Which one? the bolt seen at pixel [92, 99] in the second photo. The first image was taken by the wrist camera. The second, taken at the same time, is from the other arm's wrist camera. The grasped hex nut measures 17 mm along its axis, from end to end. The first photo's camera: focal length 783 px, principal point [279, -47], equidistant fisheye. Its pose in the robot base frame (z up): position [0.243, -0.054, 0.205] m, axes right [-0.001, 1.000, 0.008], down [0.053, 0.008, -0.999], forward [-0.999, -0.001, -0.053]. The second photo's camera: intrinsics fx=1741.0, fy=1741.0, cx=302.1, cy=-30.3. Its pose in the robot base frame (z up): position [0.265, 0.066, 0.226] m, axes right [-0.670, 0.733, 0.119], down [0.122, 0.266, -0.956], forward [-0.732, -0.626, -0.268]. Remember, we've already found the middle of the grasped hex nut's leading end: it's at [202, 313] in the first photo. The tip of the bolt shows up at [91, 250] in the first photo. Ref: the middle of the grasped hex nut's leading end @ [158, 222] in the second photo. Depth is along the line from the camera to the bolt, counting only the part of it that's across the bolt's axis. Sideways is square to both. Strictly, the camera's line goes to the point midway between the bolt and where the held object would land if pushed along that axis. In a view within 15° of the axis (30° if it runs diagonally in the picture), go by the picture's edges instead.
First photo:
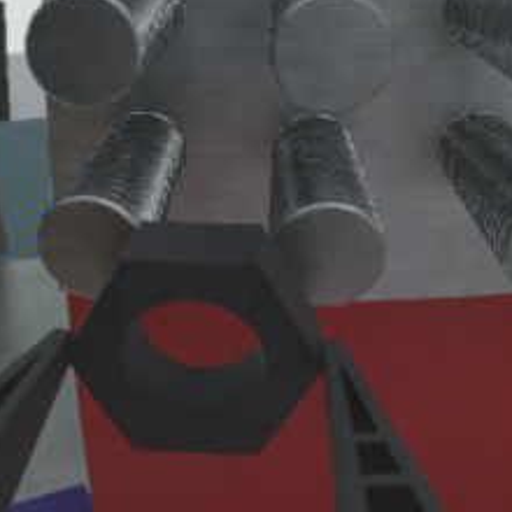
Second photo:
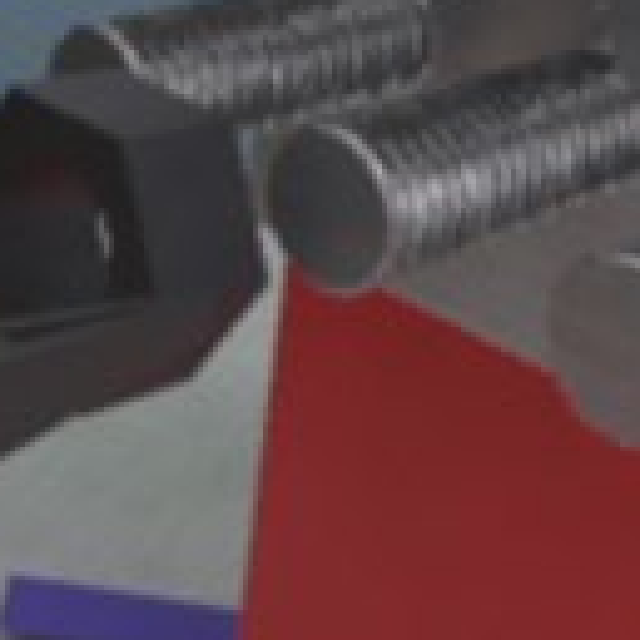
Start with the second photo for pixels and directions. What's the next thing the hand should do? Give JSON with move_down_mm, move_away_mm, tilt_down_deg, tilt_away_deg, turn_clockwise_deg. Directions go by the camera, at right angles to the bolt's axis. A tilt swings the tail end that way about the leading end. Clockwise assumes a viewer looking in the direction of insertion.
{"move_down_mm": -16.2, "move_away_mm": 12.6, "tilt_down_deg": 3, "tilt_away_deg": 2, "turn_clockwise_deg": 0}
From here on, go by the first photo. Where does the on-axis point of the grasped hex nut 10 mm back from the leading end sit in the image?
[196, 342]
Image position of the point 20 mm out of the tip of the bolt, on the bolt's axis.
[60, 306]
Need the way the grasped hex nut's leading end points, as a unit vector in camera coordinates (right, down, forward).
[0.00, 0.00, 1.00]
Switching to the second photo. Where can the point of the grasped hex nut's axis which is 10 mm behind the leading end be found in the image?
[93, 237]
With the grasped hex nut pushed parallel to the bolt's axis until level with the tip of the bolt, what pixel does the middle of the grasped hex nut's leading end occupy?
[192, 211]
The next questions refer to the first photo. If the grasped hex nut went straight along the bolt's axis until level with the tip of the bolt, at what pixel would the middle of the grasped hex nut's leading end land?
[205, 297]
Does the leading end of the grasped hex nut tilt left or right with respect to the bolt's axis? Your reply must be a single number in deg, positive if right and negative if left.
1
